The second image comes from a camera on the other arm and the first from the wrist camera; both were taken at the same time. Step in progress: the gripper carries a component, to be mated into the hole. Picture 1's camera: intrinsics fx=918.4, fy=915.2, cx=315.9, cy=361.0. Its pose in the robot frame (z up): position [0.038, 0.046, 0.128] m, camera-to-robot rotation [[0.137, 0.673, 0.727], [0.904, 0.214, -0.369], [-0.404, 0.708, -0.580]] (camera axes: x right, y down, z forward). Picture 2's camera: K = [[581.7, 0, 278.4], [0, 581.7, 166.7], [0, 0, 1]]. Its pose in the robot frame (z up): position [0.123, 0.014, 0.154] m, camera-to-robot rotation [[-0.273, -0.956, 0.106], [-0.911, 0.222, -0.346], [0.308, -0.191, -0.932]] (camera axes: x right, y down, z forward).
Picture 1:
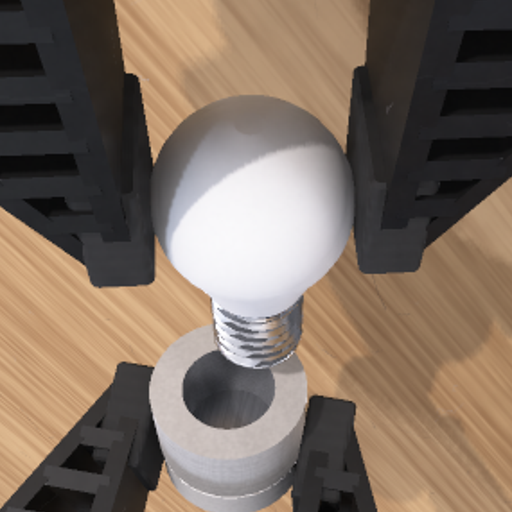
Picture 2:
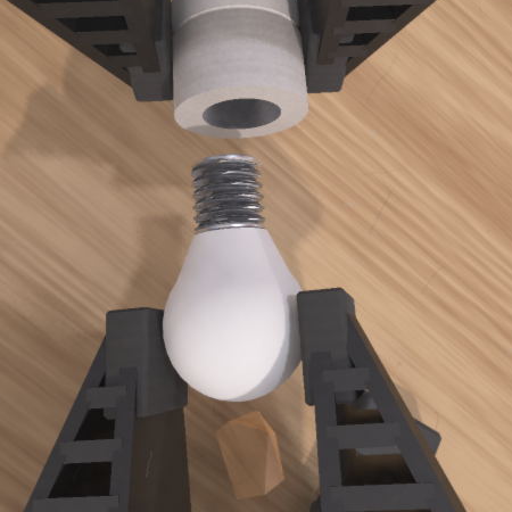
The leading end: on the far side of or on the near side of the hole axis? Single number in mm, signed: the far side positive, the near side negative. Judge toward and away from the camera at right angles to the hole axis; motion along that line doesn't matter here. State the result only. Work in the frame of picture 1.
+5
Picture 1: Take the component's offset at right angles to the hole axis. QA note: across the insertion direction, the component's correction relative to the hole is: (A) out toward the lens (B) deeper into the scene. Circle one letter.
A
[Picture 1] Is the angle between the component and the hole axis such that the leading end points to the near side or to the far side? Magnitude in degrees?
Near side, 2°
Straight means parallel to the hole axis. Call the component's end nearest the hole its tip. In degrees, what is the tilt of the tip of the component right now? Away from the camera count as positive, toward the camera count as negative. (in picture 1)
-2°
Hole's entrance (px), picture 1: x=228, y=387
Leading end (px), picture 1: x=258, y=334
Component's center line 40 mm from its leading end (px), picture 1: x=251, y=145
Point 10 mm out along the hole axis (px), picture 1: x=225, y=355
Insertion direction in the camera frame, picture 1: [-0.04, 0.51, 0.86]
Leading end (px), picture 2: x=225, y=163
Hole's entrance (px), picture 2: x=241, y=114
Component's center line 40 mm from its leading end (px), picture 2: x=241, y=379
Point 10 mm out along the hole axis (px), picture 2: x=245, y=164
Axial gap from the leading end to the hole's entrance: 7 mm
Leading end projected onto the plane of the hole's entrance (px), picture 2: x=223, y=127
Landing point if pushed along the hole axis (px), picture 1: x=259, y=359
